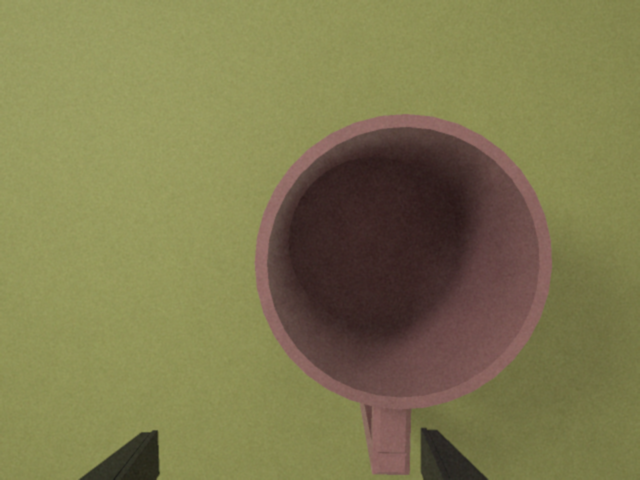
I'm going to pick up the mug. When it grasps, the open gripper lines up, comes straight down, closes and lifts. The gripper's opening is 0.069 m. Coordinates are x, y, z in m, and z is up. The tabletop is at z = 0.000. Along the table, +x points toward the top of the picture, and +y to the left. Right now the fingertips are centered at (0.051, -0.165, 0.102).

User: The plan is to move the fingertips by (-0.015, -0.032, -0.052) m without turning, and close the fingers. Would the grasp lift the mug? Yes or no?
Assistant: Yes
